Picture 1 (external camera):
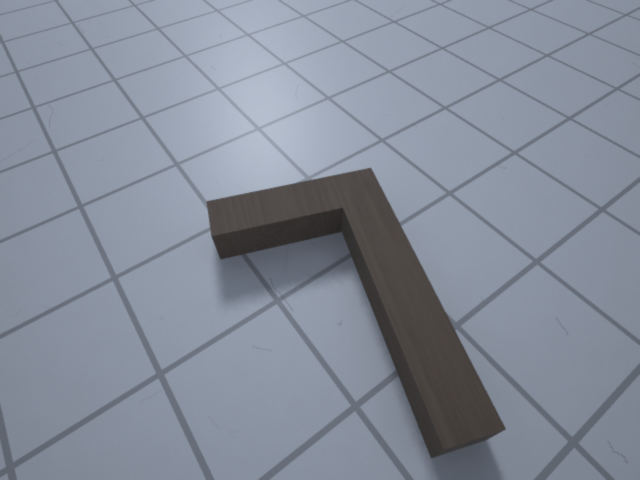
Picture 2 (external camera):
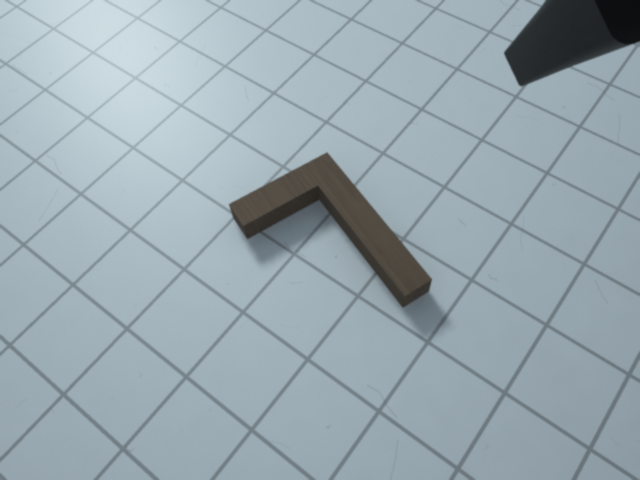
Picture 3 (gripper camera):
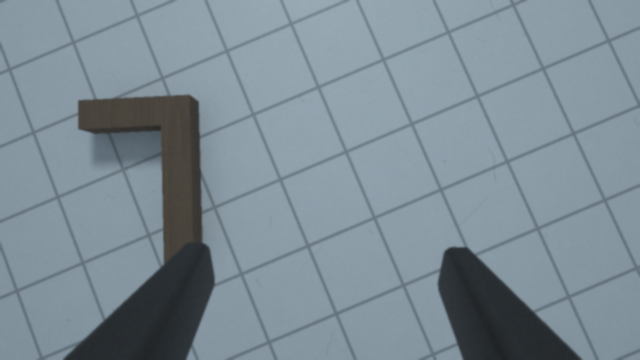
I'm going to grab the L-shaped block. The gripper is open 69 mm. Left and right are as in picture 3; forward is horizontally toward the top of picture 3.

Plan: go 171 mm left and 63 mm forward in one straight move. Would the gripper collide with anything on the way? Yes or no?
No
